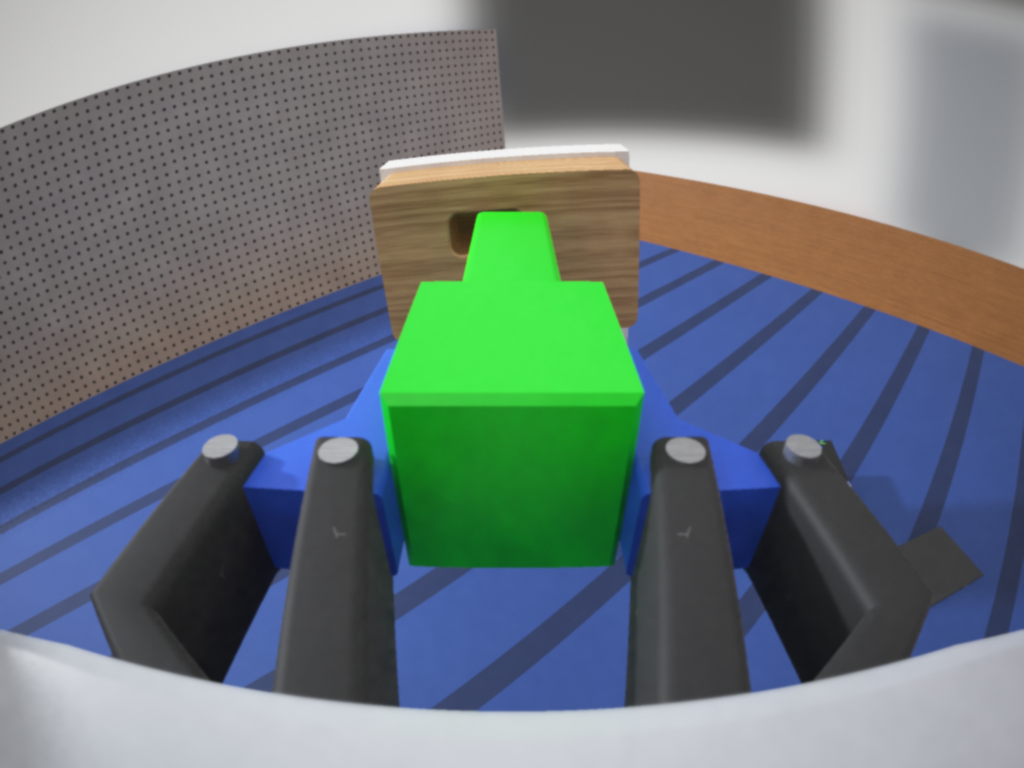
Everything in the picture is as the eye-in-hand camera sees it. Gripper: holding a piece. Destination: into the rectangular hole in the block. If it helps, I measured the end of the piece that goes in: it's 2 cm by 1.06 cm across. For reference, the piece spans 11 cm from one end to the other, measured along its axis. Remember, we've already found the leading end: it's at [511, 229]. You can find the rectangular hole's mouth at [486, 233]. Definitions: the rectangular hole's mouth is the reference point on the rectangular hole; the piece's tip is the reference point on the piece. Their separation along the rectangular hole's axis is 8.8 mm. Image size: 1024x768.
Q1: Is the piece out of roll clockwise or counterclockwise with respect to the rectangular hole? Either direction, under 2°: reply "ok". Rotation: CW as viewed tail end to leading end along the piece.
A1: clockwise
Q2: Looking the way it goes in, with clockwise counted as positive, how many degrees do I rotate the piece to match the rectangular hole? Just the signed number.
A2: -4
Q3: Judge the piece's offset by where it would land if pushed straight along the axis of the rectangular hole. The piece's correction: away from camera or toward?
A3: Away from the camera.
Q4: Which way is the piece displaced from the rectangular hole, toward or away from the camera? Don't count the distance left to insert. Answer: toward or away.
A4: toward
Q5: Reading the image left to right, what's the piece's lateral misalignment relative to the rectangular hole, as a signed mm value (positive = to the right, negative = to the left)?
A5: +7 mm
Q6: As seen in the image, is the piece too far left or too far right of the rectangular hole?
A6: Too far right
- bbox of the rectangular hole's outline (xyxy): [448, 210, 524, 255]
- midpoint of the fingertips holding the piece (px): [511, 387]
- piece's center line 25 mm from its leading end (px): [511, 257]
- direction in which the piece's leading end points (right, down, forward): [0.00, -0.53, 0.85]
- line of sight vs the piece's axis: 16°
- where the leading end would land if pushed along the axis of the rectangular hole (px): [511, 221]
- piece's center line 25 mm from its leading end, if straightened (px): [511, 257]
